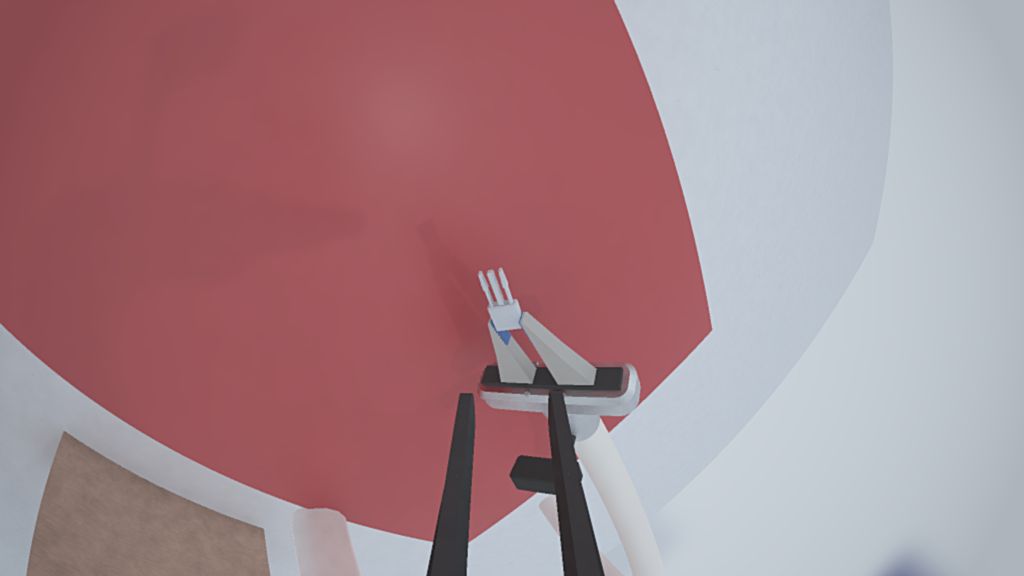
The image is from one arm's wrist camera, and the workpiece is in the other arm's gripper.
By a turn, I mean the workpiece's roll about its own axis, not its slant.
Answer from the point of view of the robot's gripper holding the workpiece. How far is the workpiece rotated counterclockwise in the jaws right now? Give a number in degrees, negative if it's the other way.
-14
